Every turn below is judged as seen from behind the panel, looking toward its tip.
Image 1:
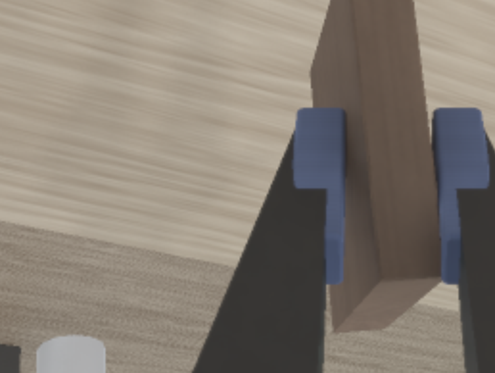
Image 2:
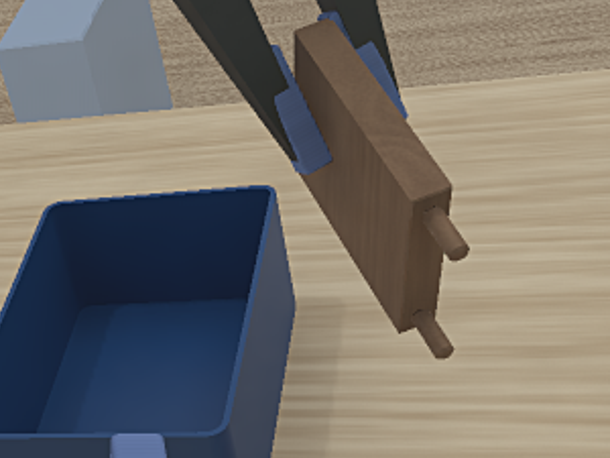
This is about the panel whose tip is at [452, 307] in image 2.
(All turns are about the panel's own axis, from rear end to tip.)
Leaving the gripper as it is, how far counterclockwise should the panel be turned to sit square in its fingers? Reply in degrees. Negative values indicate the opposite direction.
-6
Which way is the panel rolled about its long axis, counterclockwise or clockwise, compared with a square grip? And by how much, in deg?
6° counterclockwise
